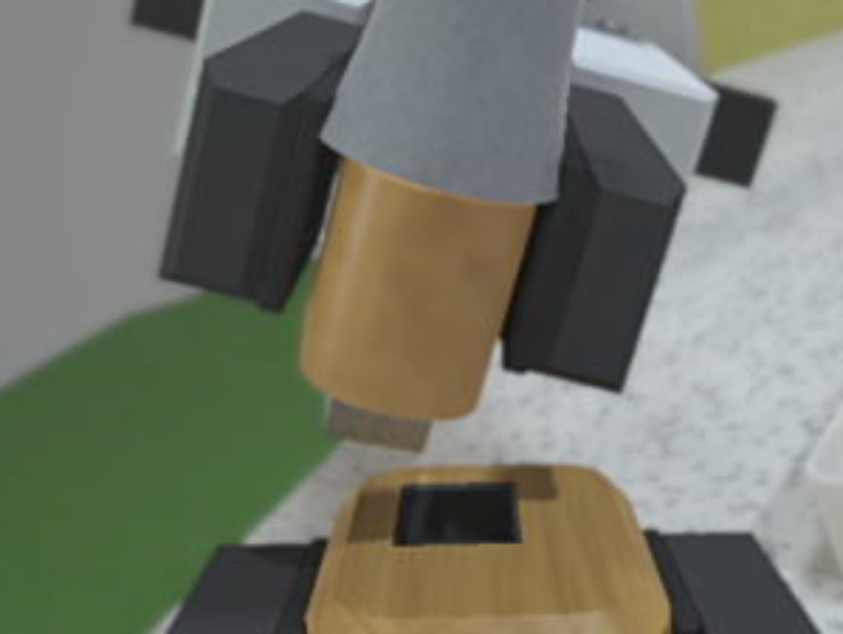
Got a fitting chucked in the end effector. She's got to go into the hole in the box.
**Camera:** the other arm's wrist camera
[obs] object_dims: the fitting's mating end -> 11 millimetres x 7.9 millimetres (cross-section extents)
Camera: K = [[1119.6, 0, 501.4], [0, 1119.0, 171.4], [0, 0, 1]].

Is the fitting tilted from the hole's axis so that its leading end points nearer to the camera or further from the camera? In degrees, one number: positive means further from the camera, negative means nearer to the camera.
9

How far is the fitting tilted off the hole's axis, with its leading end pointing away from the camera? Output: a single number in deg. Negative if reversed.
9

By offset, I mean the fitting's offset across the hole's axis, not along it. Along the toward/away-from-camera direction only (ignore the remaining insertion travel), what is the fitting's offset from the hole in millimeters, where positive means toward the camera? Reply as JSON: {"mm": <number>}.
{"mm": 3.4}

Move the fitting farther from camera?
Yes

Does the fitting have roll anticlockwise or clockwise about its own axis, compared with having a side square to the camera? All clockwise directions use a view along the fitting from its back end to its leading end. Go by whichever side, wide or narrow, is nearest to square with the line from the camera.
Anticlockwise

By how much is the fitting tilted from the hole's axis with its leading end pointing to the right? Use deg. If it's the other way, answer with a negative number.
-15

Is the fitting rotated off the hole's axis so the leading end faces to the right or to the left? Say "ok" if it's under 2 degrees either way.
Left

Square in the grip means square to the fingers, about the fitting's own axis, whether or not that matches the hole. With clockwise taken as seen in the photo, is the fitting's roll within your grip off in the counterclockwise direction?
Yes

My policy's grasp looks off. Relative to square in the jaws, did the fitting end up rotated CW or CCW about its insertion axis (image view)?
CCW
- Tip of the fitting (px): (372, 413)
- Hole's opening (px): (457, 511)
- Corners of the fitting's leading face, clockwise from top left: (328, 377), (414, 394), (420, 453), (324, 436)
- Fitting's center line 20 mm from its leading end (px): (434, 181)
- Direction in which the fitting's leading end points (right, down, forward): [-0.26, 0.94, 0.21]
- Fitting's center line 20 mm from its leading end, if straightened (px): (366, 167)
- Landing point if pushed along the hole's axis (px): (375, 531)
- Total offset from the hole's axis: 7.7 mm
